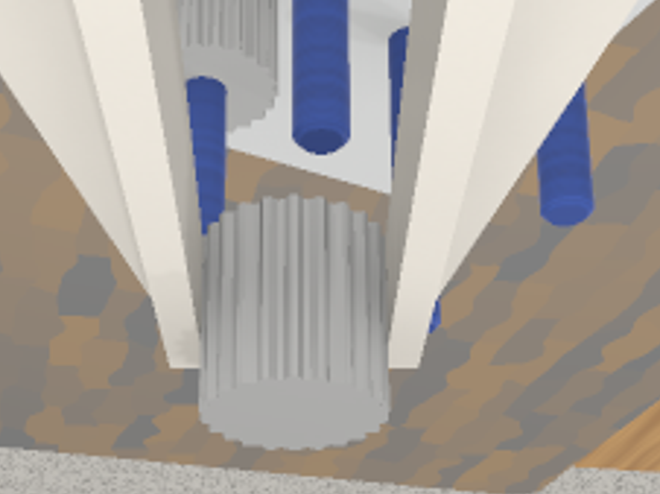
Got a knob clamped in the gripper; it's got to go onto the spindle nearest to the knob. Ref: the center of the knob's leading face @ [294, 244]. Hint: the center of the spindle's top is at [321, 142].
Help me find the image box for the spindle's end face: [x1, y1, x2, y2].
[299, 129, 343, 154]
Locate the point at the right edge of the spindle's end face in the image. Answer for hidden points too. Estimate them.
[343, 141]
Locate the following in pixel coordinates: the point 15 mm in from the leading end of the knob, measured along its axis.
[294, 355]
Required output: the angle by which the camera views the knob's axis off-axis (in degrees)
60
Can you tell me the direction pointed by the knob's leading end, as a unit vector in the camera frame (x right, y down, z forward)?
[0.00, -0.95, 0.31]
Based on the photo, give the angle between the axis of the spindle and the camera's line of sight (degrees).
56
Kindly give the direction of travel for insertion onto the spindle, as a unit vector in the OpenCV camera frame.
[0.00, -0.95, 0.31]
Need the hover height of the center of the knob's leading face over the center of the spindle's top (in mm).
9.8
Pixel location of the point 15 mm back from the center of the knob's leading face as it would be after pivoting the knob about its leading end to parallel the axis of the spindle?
[294, 355]
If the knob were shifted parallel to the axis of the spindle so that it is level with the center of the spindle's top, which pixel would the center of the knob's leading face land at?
[294, 175]
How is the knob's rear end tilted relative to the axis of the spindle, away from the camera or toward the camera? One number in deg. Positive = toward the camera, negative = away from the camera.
0
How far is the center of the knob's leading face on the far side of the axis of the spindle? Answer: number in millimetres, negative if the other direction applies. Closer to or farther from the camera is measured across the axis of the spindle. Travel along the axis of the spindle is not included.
7.1
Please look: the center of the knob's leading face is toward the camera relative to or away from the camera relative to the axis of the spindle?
away
